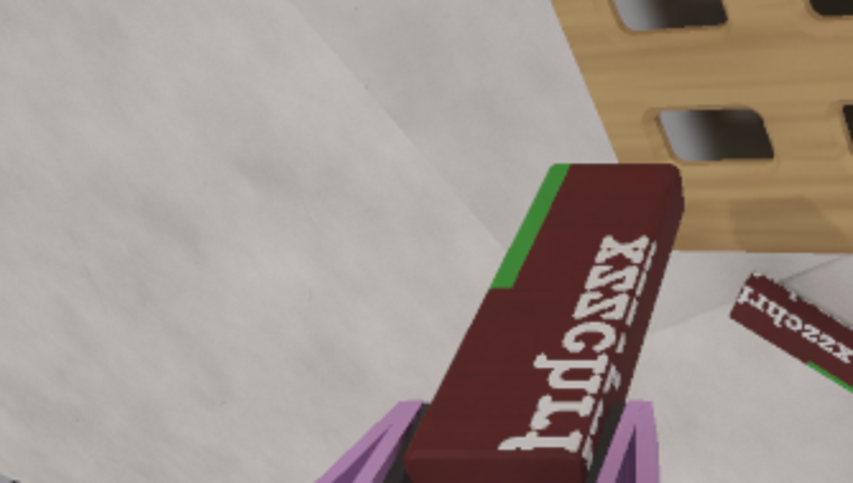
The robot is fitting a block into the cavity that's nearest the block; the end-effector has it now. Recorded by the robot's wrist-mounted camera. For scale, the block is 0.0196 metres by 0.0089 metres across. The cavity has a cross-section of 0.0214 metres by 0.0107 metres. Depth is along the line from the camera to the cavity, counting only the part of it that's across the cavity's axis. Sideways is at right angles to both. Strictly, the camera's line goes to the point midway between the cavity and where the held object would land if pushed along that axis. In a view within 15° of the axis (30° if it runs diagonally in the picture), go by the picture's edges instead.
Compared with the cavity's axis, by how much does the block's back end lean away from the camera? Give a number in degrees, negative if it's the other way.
-18
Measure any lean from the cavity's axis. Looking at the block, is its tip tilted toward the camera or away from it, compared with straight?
away
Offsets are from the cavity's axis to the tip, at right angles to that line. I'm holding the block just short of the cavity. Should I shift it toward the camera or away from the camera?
I should shift it away from the camera.
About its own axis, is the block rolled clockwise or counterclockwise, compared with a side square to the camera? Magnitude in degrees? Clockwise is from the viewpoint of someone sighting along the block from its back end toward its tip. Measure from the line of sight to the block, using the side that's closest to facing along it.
counterclockwise, 26°
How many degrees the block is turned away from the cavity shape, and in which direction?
13° clockwise
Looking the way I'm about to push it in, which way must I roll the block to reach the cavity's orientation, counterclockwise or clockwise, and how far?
Counterclockwise, 13°.
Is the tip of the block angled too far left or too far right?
Too far left
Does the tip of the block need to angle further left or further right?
Further right
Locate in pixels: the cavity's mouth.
x=709, y=142
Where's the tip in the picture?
x=618, y=187
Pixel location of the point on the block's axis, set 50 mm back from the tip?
x=531, y=403
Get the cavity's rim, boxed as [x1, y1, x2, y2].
[646, 112, 773, 170]
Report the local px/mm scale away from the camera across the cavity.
4.3
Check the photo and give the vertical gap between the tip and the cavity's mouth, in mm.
24.1 mm
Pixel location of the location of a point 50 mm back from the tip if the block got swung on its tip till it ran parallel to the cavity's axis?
x=397, y=410
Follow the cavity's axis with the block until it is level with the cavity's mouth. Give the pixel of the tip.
x=696, y=108
